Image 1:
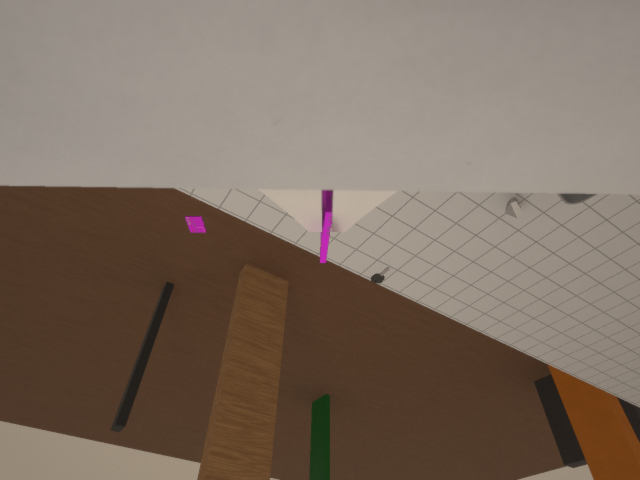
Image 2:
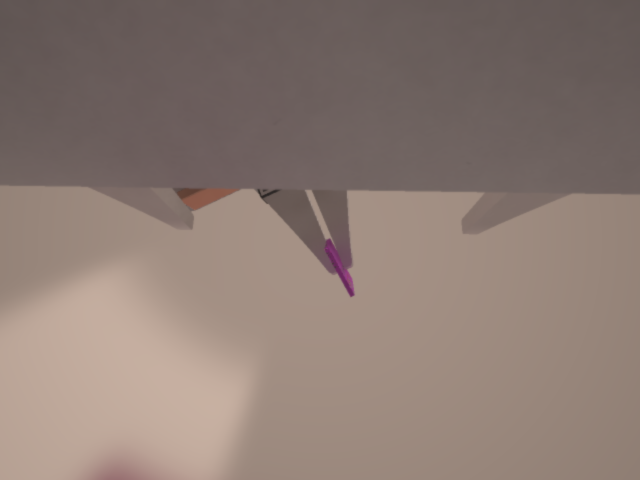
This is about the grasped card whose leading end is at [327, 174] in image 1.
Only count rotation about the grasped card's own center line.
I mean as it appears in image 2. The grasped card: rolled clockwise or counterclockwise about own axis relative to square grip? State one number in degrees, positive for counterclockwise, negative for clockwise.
4

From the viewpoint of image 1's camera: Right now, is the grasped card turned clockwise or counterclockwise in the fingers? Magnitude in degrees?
Clockwise, 4°

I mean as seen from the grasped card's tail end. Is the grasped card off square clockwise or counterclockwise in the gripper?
Clockwise
